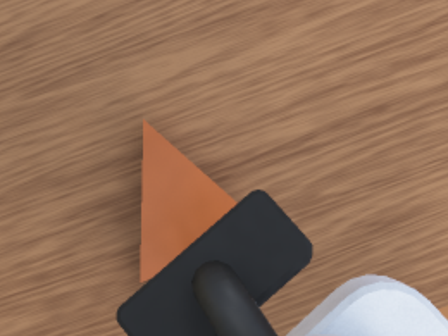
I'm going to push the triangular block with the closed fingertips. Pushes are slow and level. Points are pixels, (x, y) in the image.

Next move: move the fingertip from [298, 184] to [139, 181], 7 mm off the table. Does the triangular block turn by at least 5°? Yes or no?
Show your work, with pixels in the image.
In the image, it goes mostly left.
The center of mass is at [182, 209].
The push's line passes above the center of mass.
Pushing left, above the center of mass, turns it counterclockwise.
Answer: Yes
